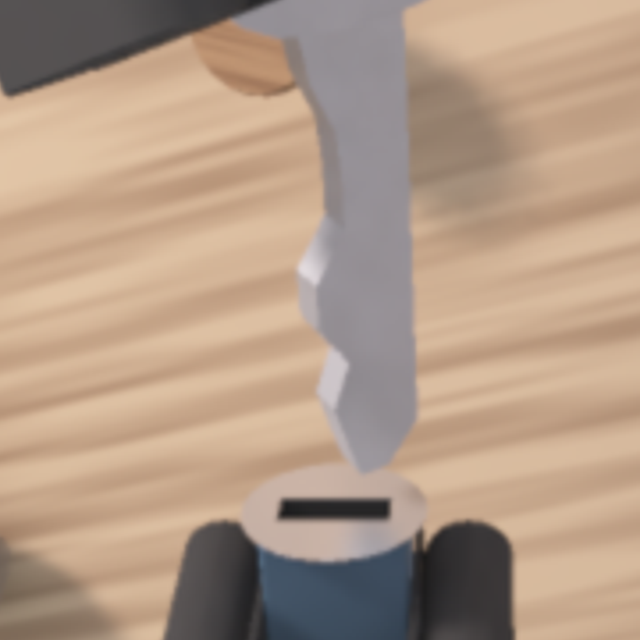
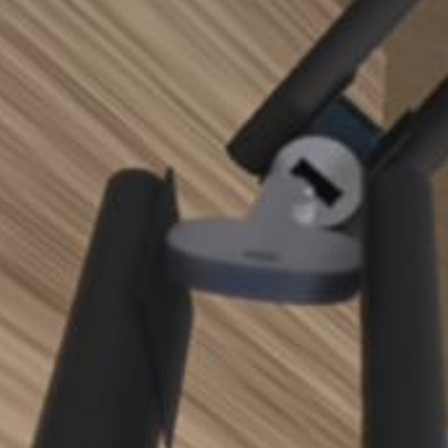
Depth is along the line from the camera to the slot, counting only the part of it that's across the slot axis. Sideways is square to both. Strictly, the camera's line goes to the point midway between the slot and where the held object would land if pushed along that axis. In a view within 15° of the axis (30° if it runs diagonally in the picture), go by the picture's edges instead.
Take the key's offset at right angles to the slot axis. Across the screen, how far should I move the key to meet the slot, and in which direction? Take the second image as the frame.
2.7 mm to the right
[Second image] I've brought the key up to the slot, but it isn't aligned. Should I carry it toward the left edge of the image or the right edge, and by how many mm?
The right edge, 2.7 mm
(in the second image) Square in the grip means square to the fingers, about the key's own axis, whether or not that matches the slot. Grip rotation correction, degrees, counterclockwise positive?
+8°
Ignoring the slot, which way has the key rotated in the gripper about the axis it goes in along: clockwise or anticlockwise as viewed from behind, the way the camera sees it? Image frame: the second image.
clockwise
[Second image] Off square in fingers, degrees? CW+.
+8°
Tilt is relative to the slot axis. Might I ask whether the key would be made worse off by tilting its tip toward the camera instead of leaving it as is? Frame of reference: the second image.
No
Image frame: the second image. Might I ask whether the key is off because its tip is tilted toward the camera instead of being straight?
No
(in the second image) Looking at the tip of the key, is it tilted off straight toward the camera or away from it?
Away
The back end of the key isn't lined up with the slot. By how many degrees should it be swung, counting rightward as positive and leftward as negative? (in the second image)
-2°
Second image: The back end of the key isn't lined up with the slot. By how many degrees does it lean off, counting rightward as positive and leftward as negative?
+2°
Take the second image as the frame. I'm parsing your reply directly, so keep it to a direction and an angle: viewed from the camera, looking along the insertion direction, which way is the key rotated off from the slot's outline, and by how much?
counterclockwise 34°
